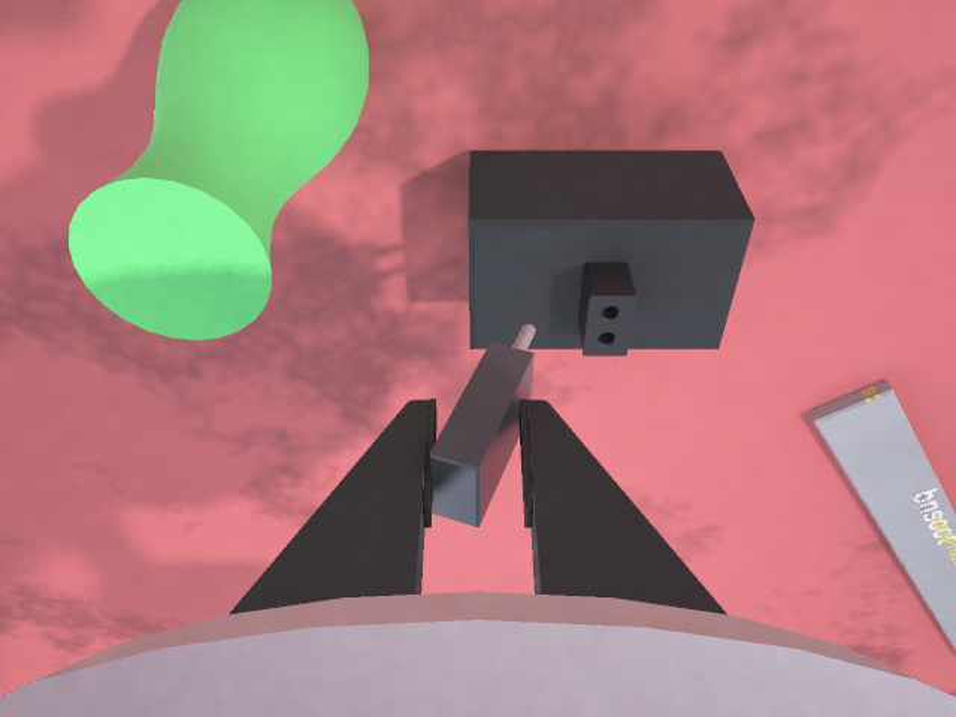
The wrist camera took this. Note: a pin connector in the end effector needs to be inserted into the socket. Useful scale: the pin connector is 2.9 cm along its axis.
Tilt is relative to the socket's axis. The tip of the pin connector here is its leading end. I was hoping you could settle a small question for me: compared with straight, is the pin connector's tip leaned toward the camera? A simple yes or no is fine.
No
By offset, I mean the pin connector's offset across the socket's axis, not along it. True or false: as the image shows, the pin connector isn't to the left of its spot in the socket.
False
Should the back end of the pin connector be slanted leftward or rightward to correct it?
It should be slanted rightward.
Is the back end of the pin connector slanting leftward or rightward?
It slants leftward.
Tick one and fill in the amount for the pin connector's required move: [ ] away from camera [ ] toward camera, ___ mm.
Away from camera, 4.8 mm
